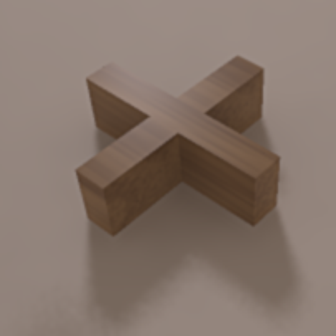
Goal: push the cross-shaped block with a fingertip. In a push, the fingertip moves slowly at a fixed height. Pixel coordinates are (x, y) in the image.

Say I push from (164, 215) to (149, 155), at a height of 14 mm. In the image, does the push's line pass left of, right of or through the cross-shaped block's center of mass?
Left of it

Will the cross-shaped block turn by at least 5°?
Yes
